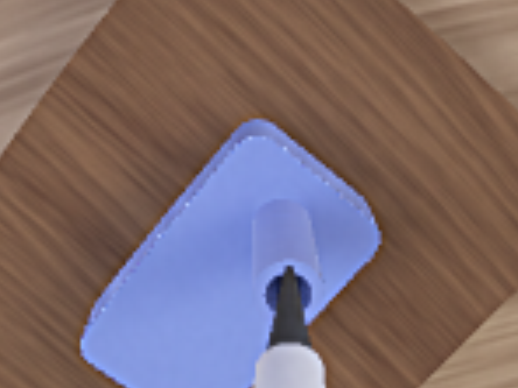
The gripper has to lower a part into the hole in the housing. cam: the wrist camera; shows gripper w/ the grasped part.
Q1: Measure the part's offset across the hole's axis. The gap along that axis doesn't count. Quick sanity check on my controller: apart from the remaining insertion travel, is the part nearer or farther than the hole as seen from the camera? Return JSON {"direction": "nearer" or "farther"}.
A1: {"direction": "nearer"}

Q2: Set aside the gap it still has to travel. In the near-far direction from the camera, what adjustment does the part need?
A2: Move it farther from the camera.

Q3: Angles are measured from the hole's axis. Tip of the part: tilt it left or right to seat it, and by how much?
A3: Left by 3°

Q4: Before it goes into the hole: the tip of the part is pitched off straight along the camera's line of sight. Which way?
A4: Toward the lens

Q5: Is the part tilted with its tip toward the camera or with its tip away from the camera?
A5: It's tilted 8° with its tip toward the camera.
